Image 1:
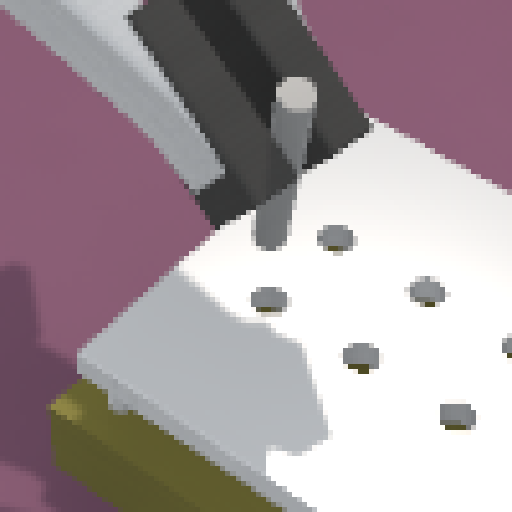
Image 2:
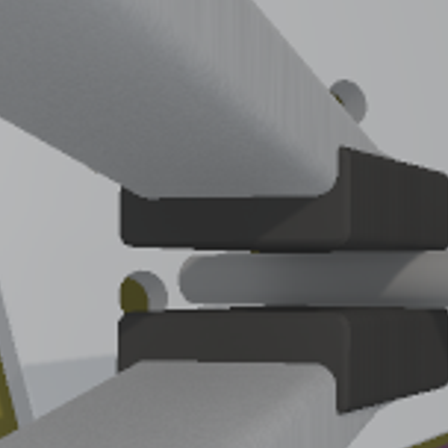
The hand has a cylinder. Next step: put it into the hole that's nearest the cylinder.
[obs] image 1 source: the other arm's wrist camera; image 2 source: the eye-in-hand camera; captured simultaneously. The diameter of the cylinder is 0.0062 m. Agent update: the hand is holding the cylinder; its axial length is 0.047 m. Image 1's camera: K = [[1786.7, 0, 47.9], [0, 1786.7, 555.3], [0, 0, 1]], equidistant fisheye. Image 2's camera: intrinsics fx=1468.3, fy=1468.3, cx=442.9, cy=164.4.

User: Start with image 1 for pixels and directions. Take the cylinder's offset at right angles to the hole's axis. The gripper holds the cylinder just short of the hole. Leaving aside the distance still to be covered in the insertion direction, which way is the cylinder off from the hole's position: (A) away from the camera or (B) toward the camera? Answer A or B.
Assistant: A
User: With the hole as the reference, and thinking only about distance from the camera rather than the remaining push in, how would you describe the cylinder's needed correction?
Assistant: Closer to the camera
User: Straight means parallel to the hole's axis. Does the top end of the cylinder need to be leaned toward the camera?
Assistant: No
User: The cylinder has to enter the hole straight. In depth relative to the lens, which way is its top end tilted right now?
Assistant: Toward the lens
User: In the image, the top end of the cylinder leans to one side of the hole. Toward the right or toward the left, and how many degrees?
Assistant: Toward the right, 4°
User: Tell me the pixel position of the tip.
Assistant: (269, 234)
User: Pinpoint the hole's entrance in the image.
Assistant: (269, 300)
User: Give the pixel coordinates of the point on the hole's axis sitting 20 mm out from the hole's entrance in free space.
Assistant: (274, 224)
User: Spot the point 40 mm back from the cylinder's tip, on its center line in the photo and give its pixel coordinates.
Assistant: (292, 118)
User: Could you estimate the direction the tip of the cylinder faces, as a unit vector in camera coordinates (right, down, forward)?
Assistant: [0.02, 0.29, 0.96]
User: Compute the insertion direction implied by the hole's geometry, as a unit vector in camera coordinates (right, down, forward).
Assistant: [0.05, 0.56, 0.83]
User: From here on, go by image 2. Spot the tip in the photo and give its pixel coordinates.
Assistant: (196, 279)
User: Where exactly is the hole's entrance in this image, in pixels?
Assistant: (143, 297)
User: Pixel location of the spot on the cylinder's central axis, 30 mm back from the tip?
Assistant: (381, 279)
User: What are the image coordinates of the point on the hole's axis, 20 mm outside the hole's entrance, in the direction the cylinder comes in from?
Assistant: (216, 274)
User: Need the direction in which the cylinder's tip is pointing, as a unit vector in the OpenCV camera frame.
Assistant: [-0.80, 0.05, 0.60]
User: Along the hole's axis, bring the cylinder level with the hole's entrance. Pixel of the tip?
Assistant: (137, 297)
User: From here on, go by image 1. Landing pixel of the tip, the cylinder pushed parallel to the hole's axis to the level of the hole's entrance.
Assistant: (265, 298)
